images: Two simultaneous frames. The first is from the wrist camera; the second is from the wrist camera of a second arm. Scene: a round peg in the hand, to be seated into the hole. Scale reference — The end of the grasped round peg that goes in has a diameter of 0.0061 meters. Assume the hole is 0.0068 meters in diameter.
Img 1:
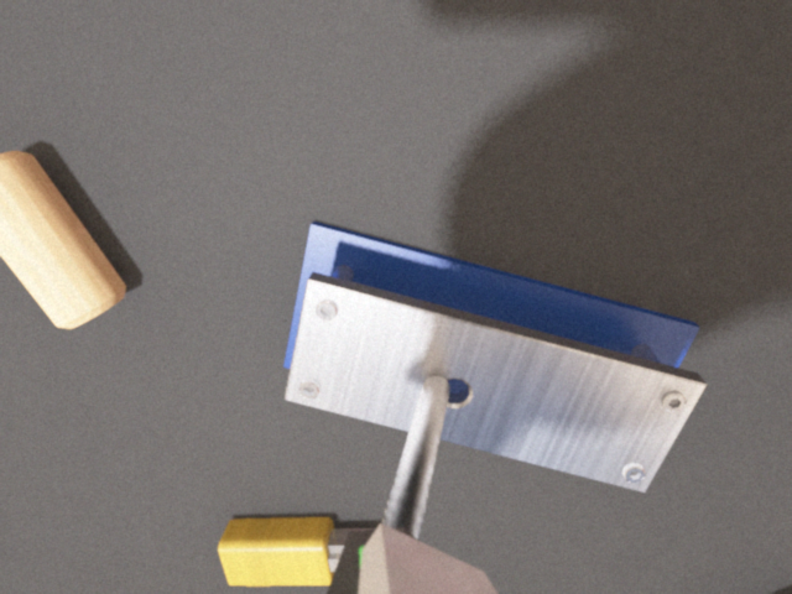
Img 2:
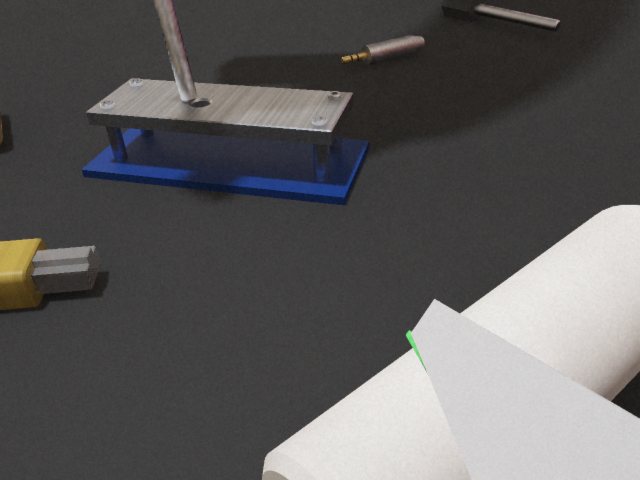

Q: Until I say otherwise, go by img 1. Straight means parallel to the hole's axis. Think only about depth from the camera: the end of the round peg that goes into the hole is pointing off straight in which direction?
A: Away from the camera

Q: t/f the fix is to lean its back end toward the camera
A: false

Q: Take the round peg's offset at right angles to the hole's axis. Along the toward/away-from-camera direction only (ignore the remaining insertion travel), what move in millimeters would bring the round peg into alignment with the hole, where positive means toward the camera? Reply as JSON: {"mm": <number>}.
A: {"mm": -2.1}

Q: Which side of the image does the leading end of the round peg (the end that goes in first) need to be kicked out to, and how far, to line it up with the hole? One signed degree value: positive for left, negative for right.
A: 6.0°

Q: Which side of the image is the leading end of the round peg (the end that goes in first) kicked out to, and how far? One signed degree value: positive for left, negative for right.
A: -6.0°

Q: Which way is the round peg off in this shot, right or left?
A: It's off to the left.

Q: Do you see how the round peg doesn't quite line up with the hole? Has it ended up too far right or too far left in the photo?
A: It's ended up too far left.

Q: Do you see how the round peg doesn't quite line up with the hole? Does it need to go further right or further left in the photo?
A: It needs to go further right.
